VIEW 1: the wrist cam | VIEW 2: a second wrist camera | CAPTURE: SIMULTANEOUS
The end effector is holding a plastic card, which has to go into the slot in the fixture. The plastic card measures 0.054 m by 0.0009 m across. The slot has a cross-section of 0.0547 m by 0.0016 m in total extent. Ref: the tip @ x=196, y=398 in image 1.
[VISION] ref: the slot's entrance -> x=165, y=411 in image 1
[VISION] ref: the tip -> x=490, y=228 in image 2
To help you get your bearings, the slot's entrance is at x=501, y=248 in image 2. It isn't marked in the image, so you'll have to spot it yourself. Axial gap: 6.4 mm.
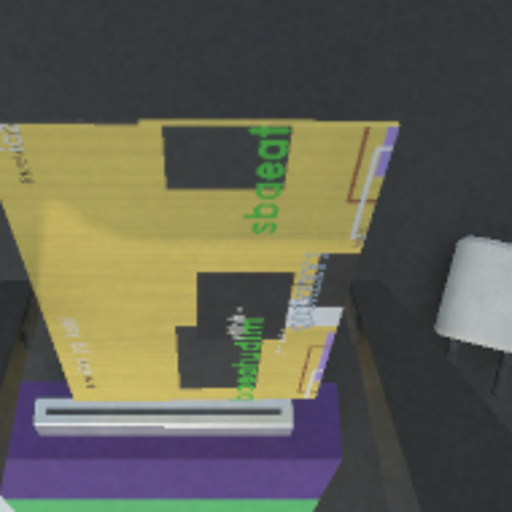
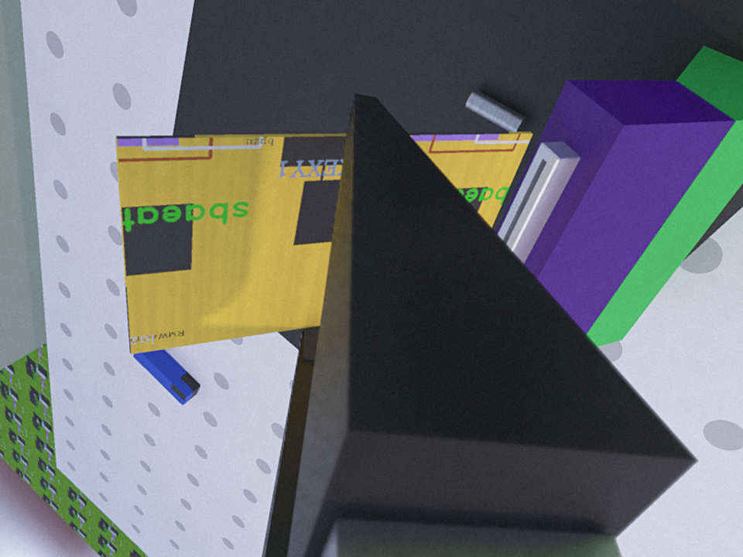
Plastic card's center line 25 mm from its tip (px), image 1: x=194, y=347
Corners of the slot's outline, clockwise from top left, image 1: x=49, y=407, x=278, y=408, x=279, y=415, x=49, y=414
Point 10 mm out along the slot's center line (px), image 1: x=163, y=395
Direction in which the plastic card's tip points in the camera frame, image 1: [-0.04, 0.47, 0.88]
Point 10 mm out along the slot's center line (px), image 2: x=470, y=253
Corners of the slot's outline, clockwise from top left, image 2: x=541, y=160, x=545, y=164, x=469, y=318, x=466, y=314
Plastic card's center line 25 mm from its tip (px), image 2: x=403, y=235
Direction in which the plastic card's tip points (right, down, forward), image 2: [0.90, -0.11, 0.42]
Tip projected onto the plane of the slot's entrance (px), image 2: x=510, y=225
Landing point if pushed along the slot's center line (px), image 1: x=196, y=408
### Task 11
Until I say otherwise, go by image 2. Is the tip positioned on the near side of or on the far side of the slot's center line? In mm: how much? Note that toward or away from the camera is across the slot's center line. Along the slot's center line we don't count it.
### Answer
4.7 mm to the near side
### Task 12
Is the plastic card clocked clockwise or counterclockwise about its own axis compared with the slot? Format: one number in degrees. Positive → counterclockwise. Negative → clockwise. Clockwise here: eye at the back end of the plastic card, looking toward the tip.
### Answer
1
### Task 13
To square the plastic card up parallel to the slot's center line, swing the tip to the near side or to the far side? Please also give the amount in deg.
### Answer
2° to the far side
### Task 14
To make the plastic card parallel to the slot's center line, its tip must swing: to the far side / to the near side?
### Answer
Far side
